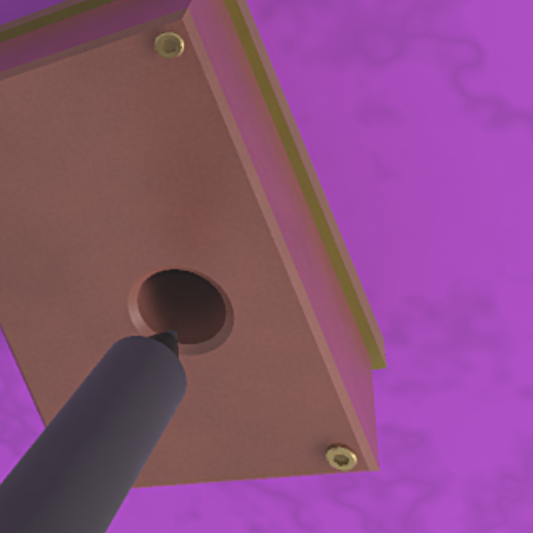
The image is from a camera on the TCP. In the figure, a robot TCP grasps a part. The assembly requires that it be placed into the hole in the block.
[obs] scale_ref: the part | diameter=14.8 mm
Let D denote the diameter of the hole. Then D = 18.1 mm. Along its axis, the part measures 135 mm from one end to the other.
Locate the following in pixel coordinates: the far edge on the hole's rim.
(170,345)
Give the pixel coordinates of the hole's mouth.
(179,311)
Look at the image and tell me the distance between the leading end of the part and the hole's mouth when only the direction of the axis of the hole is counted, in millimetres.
14.1
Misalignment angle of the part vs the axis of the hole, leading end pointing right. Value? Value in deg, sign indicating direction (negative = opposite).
8
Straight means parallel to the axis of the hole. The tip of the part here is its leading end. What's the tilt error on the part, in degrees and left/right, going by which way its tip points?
8° right
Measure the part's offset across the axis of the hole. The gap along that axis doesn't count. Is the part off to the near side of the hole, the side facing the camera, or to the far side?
near
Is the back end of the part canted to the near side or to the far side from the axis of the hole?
Near side
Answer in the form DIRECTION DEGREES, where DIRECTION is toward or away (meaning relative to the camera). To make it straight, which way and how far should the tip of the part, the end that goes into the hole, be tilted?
toward 6
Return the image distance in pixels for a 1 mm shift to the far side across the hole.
4.0
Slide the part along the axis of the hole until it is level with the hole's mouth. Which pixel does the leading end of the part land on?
(182,298)
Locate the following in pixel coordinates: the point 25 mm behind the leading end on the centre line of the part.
(137,384)
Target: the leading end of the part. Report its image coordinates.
(173,333)
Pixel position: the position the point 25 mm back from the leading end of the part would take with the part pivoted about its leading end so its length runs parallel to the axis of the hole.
(154,405)
